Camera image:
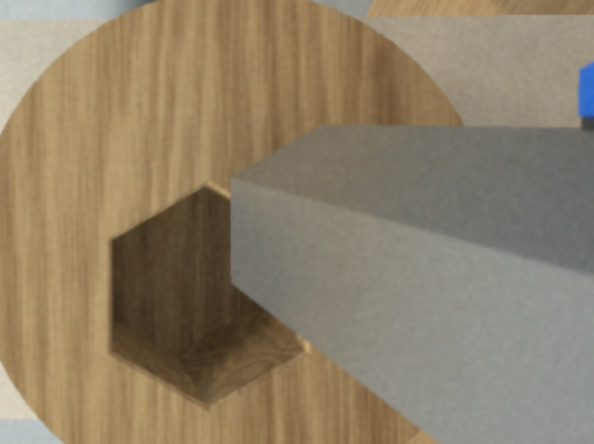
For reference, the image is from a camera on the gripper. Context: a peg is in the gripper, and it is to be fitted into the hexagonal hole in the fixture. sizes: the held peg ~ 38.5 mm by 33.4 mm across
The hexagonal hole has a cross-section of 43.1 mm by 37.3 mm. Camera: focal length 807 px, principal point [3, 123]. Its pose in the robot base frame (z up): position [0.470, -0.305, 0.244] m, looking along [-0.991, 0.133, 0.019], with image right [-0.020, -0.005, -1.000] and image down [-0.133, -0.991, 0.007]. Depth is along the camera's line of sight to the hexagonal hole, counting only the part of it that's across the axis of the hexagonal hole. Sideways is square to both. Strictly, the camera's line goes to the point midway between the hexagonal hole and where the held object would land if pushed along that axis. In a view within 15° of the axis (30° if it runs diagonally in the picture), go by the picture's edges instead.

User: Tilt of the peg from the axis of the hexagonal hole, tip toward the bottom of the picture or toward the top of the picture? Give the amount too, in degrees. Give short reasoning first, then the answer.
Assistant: Tip at [322, 229]
50 mm back along its center line: [479, 286]
If it were straight, that would be at [479, 286]
The difference has a component of 0.3 px toward the bottom of the picture
At about 8.33 px/mm, that's 0.3 / 8.33 = 0.0 mm
Its rear end leans asin(0.0 / 50) = 0° that way
Answer: 0°
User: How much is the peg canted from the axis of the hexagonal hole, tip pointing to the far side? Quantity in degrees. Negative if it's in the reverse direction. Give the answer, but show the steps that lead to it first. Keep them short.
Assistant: If it were straight, the peg would be seen about 22° from end-on
It's seen about 22° from end-on
Its rear end leans 22 - 22 = 0°
Answer: 0
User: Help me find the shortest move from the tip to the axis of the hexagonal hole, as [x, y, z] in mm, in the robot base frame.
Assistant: [-1.9, -13.8, 18.7]
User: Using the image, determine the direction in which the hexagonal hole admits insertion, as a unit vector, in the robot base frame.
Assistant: [-0.99, 0.14, 0.00]
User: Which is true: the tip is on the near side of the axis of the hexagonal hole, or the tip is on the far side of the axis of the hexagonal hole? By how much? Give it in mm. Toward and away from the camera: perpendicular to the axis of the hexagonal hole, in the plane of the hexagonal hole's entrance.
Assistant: Far side, 8.9 mm
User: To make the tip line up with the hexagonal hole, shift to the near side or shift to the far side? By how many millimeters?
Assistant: Near side, 8.9 mm
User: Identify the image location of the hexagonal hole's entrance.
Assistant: [209, 296]
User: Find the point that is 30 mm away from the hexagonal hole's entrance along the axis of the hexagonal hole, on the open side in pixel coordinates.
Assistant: [254, 338]
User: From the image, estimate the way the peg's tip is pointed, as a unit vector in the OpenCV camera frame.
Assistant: [0.02, 0.00, 1.00]
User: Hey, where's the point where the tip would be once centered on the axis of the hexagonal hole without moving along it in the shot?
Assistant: [219, 306]
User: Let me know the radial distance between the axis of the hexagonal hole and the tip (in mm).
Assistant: 23.3 mm
